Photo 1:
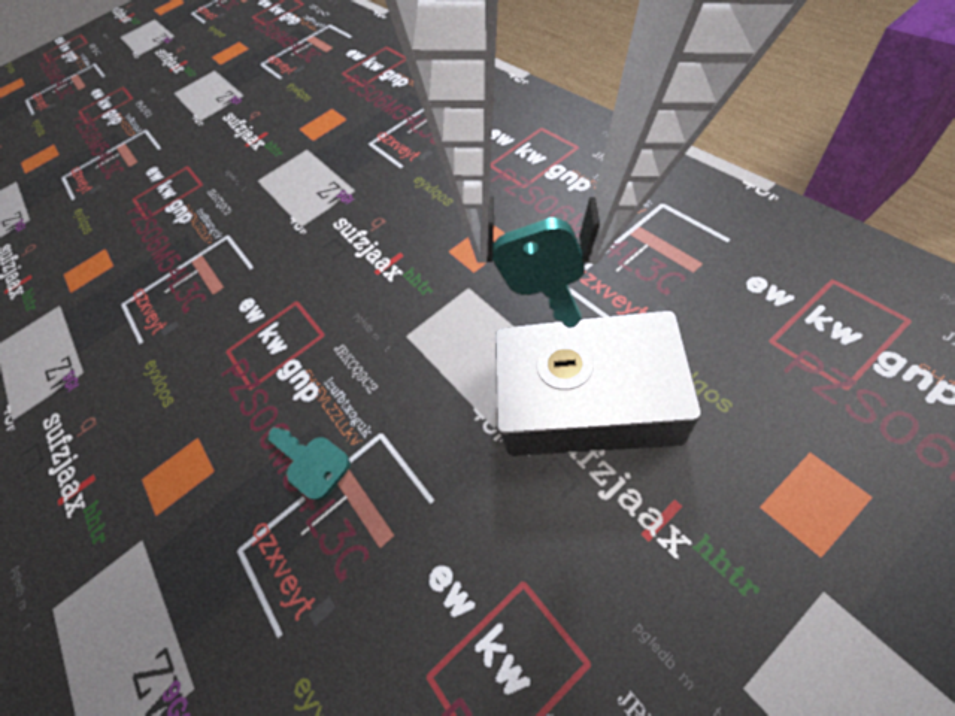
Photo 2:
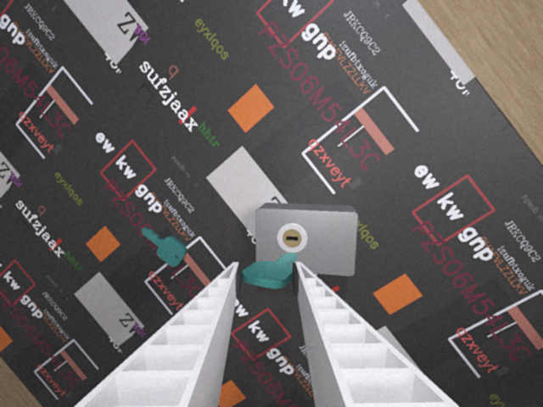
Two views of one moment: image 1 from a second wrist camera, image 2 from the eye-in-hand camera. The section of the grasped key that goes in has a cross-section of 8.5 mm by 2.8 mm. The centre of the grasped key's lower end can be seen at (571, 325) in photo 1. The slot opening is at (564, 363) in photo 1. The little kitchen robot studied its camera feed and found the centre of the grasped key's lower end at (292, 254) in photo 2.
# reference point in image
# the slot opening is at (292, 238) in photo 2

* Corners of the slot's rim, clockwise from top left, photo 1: (553, 361), (575, 359), (576, 365), (554, 367)
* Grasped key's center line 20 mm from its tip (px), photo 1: (554, 290)
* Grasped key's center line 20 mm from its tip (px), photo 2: (279, 264)
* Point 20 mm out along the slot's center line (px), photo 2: (289, 247)
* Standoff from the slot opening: 29.1 mm
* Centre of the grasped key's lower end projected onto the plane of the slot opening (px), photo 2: (296, 240)
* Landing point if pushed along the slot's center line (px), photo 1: (572, 366)
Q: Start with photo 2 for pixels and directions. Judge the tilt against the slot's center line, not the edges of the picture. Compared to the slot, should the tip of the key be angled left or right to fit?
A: Left.
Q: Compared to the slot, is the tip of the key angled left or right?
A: Right.
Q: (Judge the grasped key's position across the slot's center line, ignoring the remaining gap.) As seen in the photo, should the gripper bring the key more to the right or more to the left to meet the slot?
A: It should bring it more to the left.
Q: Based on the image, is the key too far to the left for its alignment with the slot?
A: No
